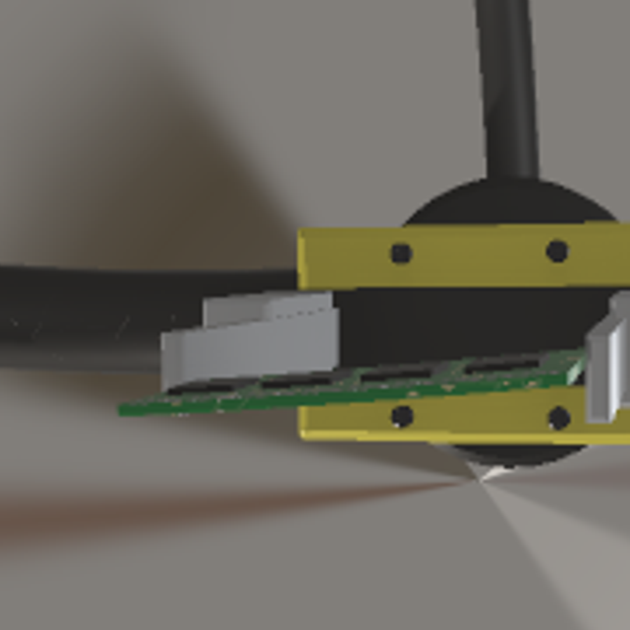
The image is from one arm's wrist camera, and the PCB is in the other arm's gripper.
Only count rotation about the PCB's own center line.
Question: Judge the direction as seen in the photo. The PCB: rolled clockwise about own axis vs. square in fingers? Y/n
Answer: No
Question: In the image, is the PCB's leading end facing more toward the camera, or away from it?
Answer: Toward
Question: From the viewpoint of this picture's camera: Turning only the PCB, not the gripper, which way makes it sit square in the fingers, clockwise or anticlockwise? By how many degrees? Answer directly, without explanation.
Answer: 5 degrees clockwise
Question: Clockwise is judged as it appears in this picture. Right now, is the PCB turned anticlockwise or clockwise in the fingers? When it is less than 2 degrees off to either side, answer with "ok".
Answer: Anticlockwise
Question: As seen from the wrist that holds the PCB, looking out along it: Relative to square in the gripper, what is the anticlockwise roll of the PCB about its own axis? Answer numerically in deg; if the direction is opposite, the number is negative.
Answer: -5
